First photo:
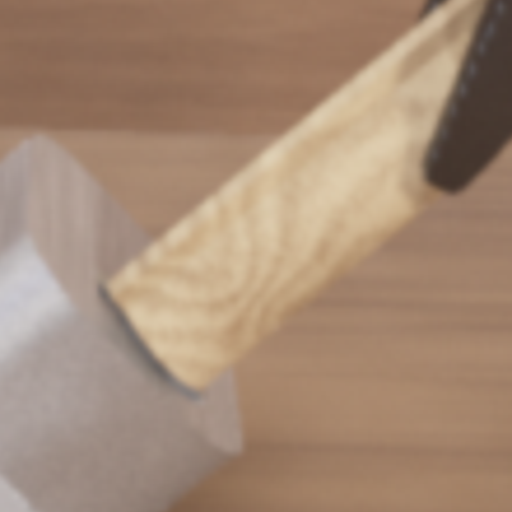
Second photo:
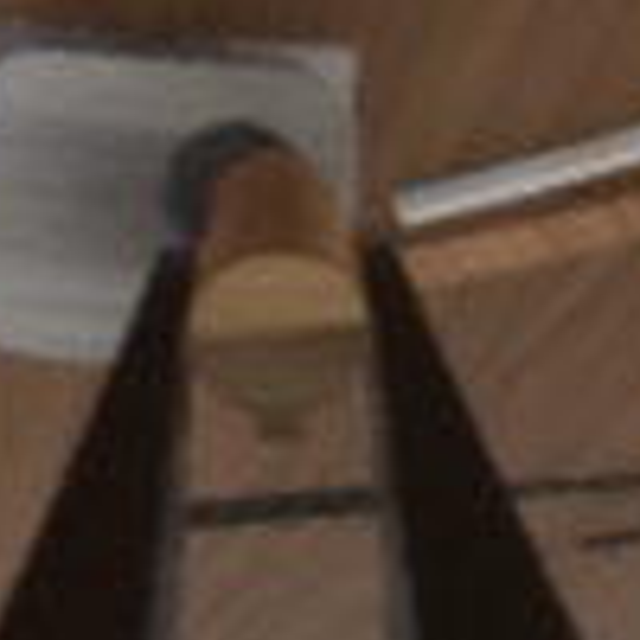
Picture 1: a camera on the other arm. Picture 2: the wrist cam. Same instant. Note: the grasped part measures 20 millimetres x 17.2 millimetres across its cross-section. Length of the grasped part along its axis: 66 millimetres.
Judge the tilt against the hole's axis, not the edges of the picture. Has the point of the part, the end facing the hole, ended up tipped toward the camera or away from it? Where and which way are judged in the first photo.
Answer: Toward the camera

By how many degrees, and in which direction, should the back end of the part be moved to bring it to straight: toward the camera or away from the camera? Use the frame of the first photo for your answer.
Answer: 2.6°, toward the camera

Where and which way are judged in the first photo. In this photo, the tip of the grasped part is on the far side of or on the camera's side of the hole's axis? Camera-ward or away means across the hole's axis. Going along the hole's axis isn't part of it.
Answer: camera's side

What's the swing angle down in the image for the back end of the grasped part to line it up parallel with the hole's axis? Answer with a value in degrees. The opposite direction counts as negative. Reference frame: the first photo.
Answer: 0.8

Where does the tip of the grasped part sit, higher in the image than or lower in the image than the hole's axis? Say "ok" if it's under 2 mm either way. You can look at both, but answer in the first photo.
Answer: ok

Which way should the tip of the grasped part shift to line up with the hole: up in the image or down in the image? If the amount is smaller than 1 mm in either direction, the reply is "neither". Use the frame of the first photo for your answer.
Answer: neither
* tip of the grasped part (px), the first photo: (163, 342)
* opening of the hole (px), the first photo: (160, 344)
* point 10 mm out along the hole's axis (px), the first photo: (213, 302)
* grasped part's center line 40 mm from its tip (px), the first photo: (382, 163)
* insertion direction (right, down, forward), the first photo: [-0.78, 0.59, 0.21]
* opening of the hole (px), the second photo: (235, 189)
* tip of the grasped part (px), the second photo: (277, 210)
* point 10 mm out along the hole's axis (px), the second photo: (236, 203)
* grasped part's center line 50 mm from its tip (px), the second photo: (278, 297)
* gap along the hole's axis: 2.3 mm
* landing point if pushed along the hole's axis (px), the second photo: (276, 206)
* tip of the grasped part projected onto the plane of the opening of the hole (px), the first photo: (151, 351)

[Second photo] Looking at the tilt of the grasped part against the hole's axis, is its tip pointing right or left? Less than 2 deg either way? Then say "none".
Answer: right

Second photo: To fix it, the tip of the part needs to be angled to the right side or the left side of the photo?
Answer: It needs to be angled to the left side.
